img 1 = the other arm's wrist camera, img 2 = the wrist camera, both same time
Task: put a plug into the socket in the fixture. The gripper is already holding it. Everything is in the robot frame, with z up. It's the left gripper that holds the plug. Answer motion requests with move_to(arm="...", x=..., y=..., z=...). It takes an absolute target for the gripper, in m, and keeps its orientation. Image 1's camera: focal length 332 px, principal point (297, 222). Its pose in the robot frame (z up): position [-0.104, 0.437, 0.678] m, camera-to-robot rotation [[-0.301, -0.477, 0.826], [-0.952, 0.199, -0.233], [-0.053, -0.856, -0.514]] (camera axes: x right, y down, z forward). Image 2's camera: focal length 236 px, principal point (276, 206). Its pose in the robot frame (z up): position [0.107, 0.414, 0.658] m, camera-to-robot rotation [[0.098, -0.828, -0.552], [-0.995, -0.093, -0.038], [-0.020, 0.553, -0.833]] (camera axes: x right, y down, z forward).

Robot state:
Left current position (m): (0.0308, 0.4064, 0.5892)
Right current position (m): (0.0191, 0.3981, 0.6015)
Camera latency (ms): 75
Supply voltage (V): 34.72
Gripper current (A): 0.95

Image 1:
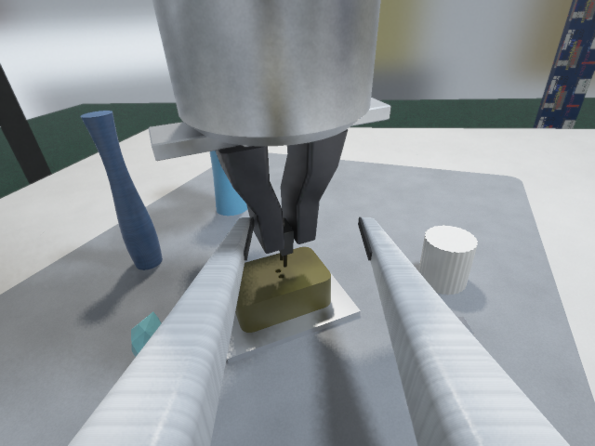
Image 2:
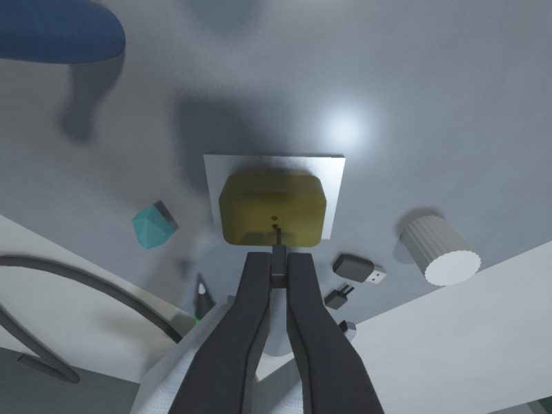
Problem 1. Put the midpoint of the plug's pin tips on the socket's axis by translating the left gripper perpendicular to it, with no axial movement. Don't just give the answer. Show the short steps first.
Now at (0.0308, 0.4064, 0.5892)
Move by (0.0004, 0.0025, 0.0000)
x: 0.0308 + 0.0004 = 0.0312
y: 0.4064 + 0.0025 = 0.4089
z: 0.5892 + 0.0000 = 0.5892
Answer: move_to(arm="left", x=0.0312, y=0.4089, z=0.5892)
